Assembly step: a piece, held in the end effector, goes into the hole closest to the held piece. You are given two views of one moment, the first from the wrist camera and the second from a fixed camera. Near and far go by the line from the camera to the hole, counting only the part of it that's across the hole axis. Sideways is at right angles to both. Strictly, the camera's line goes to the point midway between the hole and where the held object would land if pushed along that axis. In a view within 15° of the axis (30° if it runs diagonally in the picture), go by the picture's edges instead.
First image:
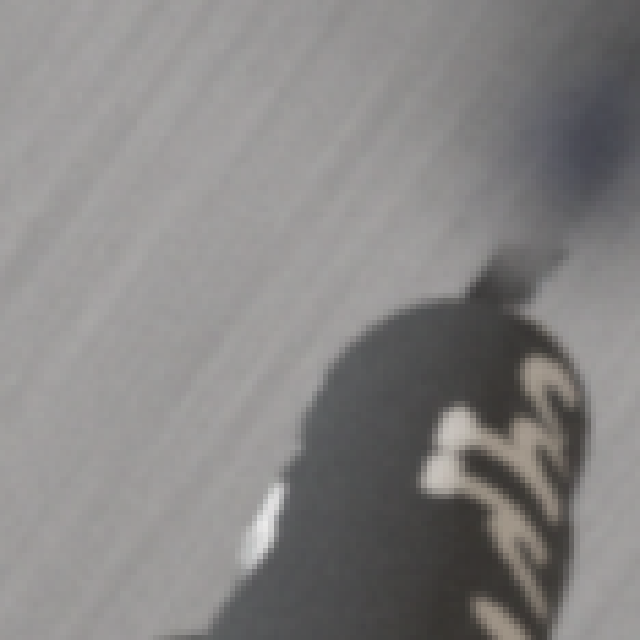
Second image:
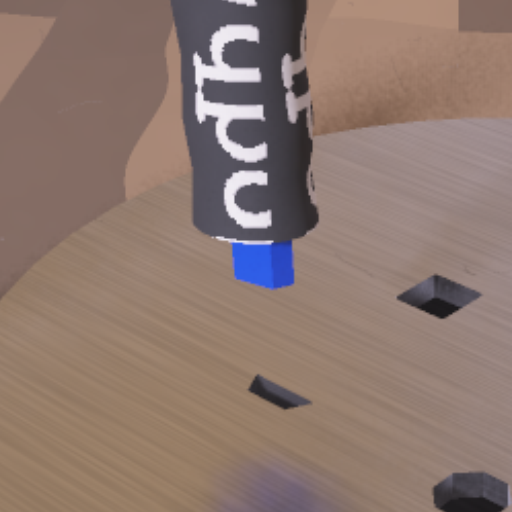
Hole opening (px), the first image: (496, 299)
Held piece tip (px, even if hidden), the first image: (461, 387)
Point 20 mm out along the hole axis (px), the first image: (435, 417)
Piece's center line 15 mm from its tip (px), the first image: (431, 490)
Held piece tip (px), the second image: (260, 280)
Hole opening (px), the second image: (275, 394)
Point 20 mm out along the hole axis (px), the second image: (266, 275)
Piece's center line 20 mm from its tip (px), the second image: (249, 144)
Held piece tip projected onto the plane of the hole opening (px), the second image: (268, 389)
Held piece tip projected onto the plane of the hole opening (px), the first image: (514, 282)
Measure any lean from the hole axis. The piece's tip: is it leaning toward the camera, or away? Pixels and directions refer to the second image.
toward
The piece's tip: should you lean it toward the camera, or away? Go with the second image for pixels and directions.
away
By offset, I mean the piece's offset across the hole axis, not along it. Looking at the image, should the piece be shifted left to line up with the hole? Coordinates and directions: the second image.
No
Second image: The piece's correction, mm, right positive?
0.9 mm
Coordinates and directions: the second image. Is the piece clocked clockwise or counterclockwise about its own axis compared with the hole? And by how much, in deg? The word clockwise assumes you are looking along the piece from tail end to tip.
Counterclockwise, 7°
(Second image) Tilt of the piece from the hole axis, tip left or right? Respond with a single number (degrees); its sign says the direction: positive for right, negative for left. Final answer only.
0
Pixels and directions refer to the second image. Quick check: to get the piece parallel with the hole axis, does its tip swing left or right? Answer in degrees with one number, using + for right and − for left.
0
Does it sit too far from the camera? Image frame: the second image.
Yes.
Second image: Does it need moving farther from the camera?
No.
